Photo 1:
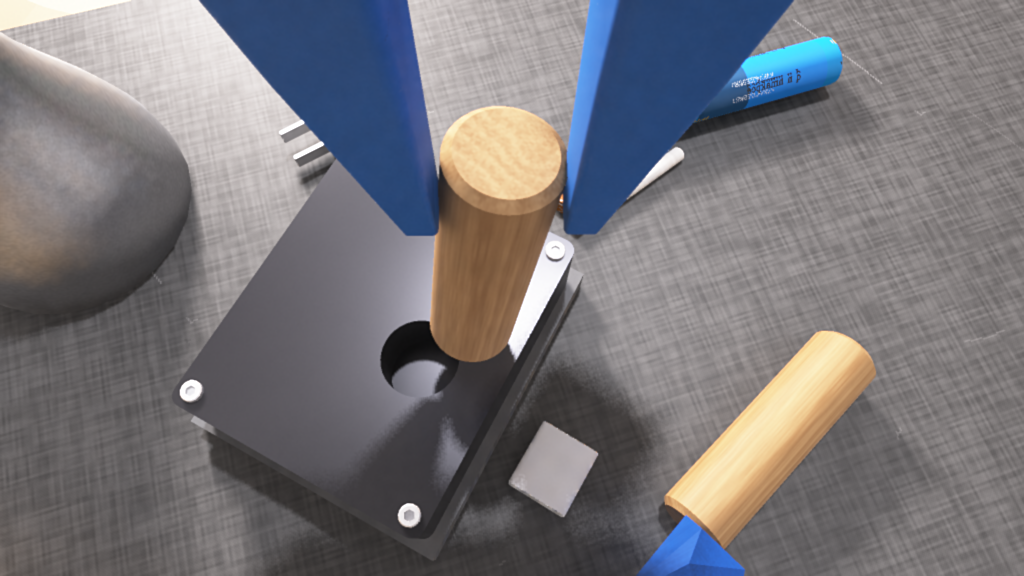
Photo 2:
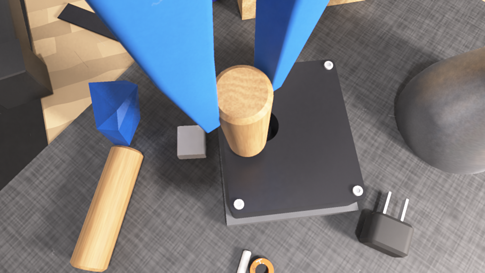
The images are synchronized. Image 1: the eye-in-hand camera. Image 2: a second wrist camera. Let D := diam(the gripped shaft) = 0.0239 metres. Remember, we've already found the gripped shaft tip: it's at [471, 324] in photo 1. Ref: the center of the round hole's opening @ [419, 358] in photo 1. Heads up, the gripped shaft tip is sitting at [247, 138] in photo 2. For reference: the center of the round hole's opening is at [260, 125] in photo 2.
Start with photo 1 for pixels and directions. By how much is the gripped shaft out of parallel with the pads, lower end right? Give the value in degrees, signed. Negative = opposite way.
-7

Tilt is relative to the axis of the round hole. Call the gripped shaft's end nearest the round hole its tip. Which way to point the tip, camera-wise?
Away from the camera.

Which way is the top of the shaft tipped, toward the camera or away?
away

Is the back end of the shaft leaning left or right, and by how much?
Right, 8°

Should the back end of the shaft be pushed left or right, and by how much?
Left, 8°

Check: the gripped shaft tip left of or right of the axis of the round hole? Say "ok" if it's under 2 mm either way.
right

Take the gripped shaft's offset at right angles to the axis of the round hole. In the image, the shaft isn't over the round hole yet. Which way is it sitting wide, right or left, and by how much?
Right, 17 mm
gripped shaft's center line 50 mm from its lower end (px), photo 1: [488, 242]
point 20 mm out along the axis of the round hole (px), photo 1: [411, 340]
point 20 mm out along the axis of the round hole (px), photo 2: [263, 113]
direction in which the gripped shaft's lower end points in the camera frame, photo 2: [0.04, 0.21, 0.98]
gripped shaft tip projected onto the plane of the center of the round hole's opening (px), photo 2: [246, 145]
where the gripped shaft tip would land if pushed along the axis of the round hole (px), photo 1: [473, 338]

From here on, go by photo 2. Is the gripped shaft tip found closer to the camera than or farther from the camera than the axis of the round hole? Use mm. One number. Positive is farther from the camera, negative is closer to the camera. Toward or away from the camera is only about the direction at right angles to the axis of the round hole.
-16

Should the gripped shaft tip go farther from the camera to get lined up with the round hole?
yes
